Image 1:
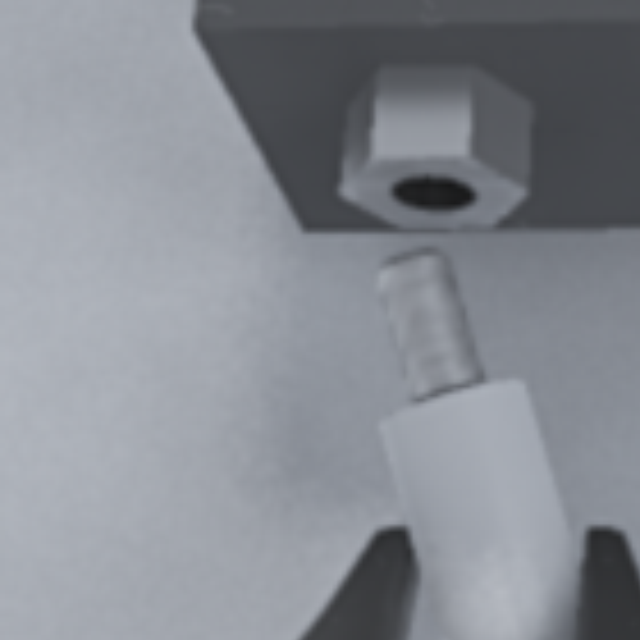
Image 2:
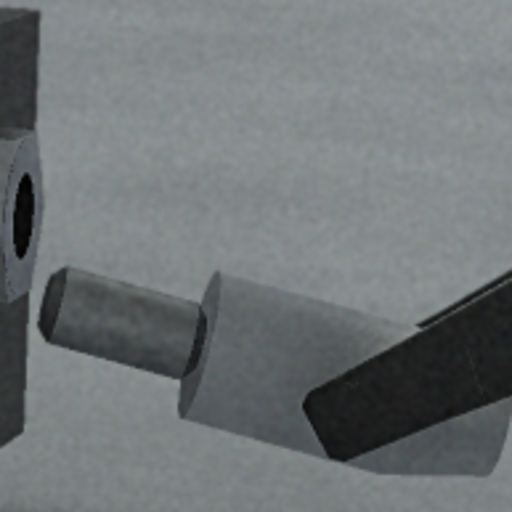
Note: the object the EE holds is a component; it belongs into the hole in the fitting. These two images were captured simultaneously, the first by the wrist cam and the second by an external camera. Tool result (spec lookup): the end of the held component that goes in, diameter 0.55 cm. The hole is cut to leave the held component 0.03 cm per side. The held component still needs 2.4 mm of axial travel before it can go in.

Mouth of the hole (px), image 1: [434, 193]
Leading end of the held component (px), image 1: [409, 257]
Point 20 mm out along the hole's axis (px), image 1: [416, 471]
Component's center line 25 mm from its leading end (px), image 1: [508, 598]
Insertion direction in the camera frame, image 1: [0.02, -0.92, 0.40]
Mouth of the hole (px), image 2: [23, 216]
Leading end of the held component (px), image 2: [44, 301]
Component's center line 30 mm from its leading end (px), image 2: [468, 420]
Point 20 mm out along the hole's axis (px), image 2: [308, 243]
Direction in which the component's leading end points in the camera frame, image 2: [-0.96, -0.26, 0.06]
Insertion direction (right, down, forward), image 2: [-0.93, -0.04, 0.37]
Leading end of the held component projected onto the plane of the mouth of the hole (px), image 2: [10, 297]
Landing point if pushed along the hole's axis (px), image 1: [411, 226]
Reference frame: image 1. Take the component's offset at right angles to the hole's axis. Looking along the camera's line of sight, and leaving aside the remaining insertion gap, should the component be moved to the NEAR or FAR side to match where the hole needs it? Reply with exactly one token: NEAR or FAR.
NEAR
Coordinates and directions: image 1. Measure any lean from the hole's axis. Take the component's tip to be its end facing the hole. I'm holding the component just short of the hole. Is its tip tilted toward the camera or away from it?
Toward the camera.
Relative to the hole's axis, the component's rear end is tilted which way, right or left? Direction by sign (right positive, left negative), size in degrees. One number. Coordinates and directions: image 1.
19.6
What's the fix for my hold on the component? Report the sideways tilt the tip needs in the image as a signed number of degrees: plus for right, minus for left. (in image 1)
19.6°
